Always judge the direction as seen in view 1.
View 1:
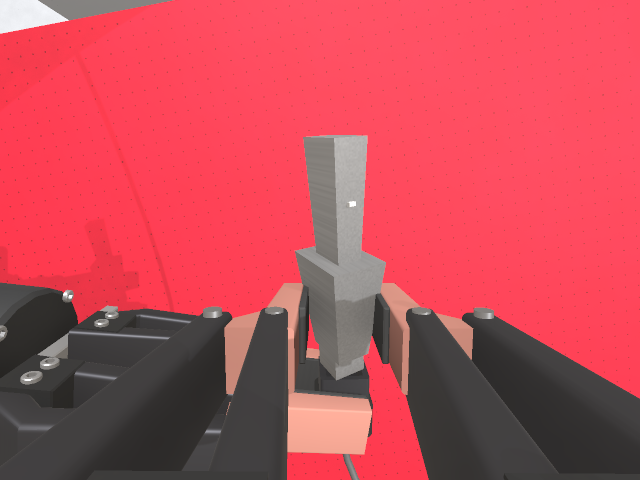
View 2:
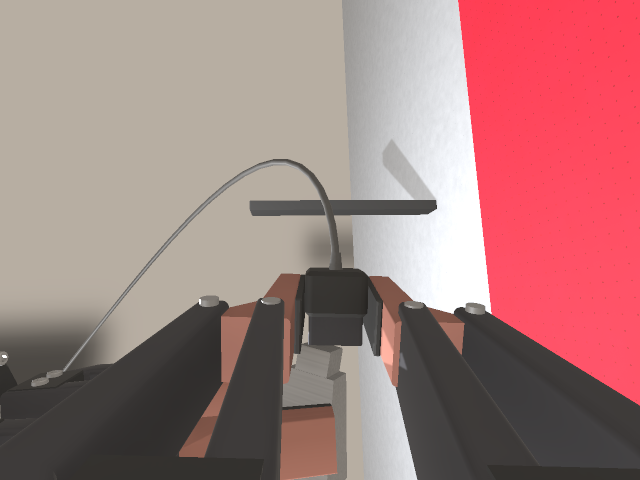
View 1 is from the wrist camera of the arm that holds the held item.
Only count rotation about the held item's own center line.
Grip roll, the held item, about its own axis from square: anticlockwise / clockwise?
anticlockwise
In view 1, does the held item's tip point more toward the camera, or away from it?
away
